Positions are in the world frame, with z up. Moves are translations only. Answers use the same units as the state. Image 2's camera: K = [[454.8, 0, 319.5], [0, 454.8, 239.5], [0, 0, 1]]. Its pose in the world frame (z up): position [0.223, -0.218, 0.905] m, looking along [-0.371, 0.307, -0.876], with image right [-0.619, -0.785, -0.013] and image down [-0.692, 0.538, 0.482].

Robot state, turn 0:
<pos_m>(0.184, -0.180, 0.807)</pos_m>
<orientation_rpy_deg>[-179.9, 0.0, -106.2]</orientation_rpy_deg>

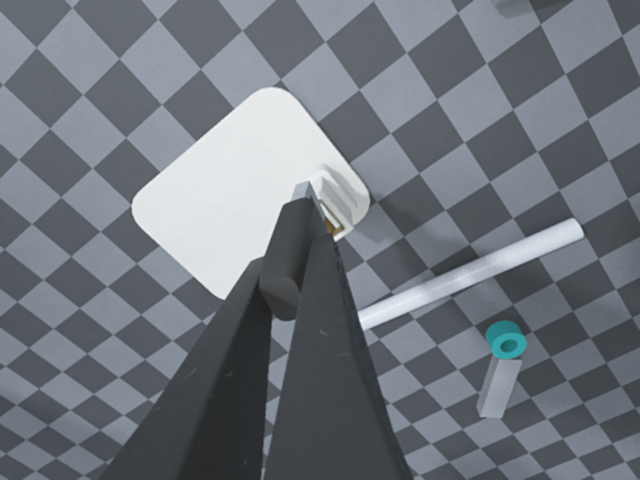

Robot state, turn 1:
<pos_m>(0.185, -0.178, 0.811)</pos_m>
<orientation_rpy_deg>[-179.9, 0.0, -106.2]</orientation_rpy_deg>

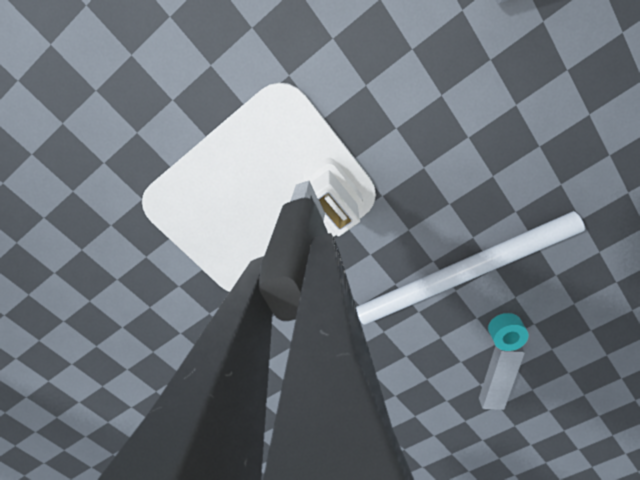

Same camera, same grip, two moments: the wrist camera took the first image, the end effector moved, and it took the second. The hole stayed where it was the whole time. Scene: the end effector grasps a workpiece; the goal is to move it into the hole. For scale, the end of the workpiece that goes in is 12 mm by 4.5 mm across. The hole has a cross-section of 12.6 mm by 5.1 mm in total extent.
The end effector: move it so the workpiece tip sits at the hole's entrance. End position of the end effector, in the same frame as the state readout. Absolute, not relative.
(0.174, -0.178, 0.800)

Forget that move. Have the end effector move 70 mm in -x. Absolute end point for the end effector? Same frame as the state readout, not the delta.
(0.115, -0.178, 0.811)

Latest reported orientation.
[-179.9, 0.0, -106.2]

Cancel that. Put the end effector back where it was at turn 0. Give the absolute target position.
(0.184, -0.180, 0.807)
